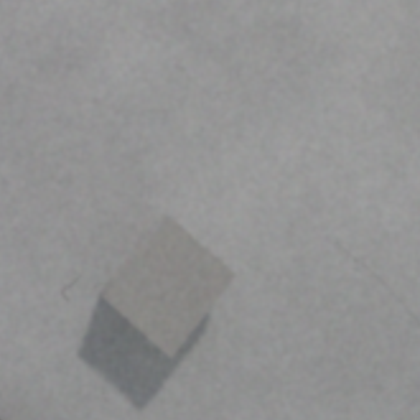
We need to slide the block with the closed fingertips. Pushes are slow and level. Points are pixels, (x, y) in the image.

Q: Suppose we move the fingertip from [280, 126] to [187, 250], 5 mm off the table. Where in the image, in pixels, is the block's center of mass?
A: [166, 282]

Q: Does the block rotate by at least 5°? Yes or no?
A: No
